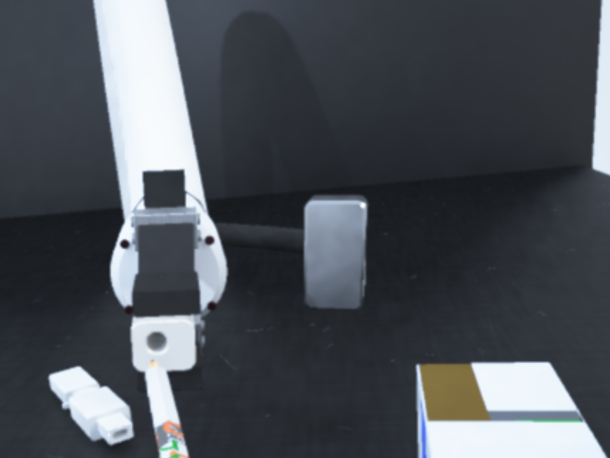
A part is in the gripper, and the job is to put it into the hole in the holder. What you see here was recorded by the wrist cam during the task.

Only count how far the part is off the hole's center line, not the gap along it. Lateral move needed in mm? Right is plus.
1.2 mm
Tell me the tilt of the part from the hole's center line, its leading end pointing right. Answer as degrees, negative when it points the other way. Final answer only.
-6
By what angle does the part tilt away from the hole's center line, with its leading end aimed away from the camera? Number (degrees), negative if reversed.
0
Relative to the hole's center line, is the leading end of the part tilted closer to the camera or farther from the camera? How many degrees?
0°
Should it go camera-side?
No.
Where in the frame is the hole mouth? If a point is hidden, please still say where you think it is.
(156, 343)
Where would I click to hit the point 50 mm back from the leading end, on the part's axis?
(168, 433)
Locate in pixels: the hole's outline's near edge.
(157, 333)
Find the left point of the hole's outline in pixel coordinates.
(146, 342)
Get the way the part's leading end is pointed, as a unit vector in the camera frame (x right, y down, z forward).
[-0.14, -0.31, 0.94]
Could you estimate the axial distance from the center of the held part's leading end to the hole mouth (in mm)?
23.2 mm
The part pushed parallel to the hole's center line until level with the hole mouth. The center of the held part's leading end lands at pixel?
(154, 336)
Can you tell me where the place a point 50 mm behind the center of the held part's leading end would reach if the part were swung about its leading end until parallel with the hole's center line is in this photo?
(147, 434)
